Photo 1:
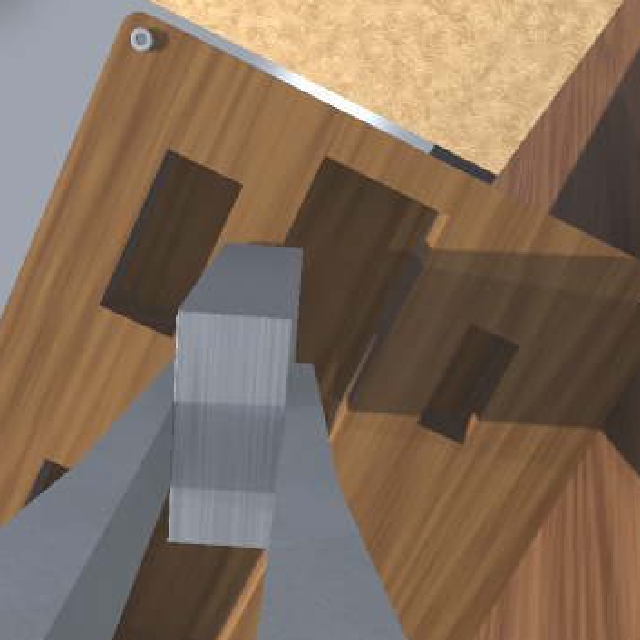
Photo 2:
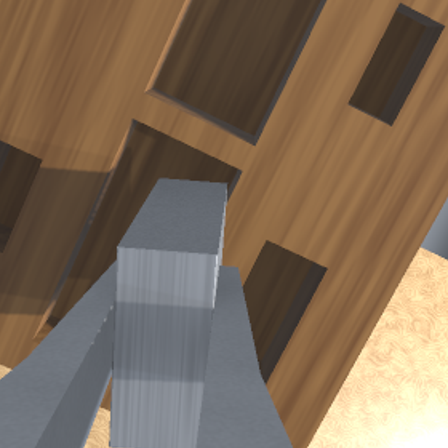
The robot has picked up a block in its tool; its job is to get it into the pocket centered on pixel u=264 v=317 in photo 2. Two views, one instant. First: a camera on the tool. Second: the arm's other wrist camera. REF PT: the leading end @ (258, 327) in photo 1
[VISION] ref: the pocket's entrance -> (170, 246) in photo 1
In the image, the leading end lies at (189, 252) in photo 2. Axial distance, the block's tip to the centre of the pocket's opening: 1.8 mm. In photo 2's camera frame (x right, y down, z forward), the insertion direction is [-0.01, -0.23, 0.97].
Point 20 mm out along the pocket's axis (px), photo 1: (152, 262)
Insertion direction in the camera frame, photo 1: [-0.01, -0.23, 0.97]
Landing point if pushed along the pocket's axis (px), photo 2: (189, 250)
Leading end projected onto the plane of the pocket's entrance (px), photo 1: (259, 325)
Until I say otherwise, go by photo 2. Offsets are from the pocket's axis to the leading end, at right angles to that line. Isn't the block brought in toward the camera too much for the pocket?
Yes
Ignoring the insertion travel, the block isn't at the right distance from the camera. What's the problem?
It's too close to the camera.
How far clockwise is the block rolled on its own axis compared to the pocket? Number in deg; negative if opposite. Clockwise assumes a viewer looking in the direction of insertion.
-21.3
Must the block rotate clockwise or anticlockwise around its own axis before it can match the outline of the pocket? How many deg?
Clockwise, 21.3°
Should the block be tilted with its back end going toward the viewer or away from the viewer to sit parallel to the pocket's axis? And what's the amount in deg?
0.0°
